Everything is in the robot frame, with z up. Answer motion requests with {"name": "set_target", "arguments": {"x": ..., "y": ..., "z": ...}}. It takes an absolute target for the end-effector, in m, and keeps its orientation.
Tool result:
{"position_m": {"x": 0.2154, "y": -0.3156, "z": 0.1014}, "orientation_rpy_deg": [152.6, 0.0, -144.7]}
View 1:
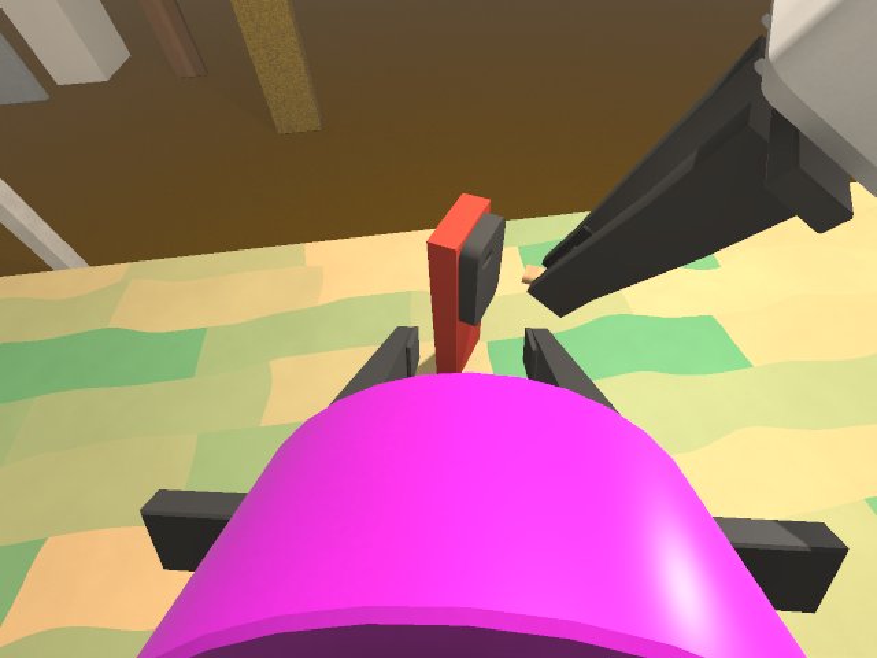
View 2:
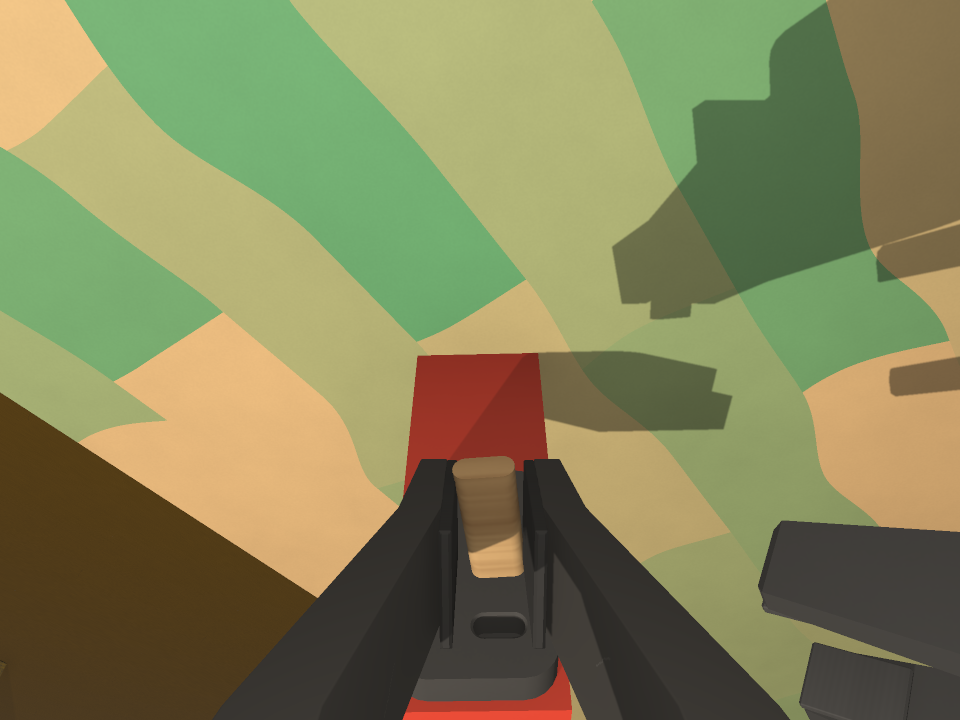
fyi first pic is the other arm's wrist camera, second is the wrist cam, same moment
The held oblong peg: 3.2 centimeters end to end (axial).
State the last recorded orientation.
[152.6, 0.0, -144.7]
